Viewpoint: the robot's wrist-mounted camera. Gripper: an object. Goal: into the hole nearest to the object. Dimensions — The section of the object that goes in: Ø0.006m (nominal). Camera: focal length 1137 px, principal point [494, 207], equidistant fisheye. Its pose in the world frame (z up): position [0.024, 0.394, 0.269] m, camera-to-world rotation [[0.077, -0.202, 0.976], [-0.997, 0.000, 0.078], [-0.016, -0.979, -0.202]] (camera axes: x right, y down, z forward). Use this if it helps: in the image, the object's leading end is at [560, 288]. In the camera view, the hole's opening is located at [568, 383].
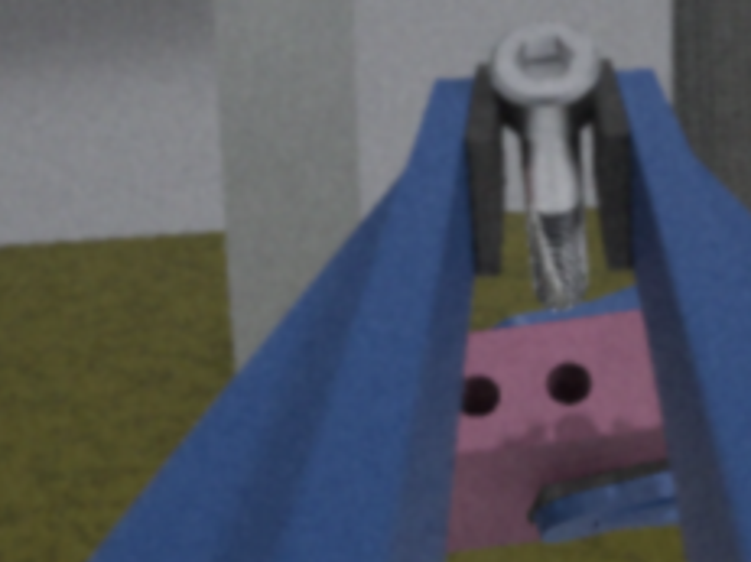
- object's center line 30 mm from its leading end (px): [549, 128]
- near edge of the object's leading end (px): [560, 311]
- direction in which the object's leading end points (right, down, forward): [0.08, 0.54, 0.84]
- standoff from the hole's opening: 30 mm
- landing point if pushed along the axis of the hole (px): [563, 390]
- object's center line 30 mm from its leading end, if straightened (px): [554, 130]
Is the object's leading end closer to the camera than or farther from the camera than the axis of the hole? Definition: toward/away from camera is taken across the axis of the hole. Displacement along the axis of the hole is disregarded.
closer
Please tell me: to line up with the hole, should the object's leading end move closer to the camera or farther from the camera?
farther
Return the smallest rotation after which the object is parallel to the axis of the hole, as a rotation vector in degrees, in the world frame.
[1, 0, 1]
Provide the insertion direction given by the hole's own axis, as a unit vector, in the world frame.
[0.72, 0.00, -0.69]
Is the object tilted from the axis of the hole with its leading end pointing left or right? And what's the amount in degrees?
right, 1°
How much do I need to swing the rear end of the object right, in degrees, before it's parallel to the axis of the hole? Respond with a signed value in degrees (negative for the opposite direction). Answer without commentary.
1
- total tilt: 1°
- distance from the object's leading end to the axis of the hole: 1 mm
